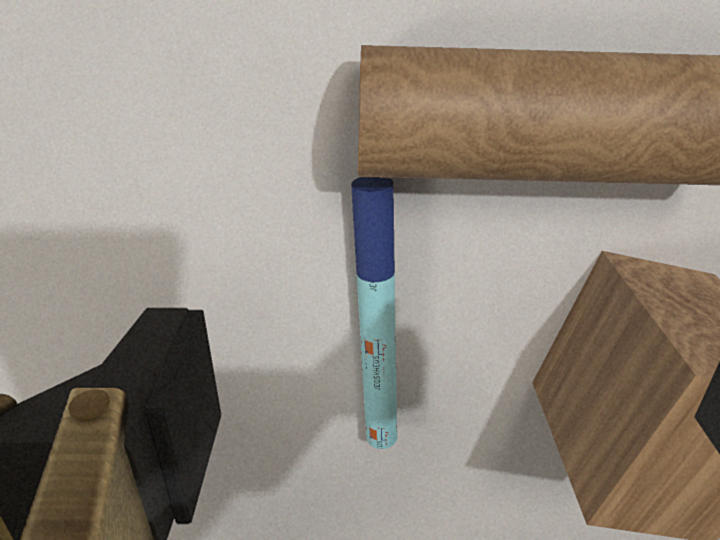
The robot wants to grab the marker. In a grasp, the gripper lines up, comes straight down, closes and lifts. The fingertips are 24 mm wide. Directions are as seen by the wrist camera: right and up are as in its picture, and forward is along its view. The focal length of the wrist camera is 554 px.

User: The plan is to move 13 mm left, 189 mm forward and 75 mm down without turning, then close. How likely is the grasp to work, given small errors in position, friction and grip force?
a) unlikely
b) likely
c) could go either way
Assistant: c

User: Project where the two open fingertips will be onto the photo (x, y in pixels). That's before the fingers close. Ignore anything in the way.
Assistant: [285, 448] and [453, 449]

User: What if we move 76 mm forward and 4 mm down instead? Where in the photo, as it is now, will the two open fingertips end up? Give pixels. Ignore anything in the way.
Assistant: [279, 335] and [557, 337]

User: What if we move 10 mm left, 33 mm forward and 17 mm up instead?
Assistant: [206, 268] and [578, 270]
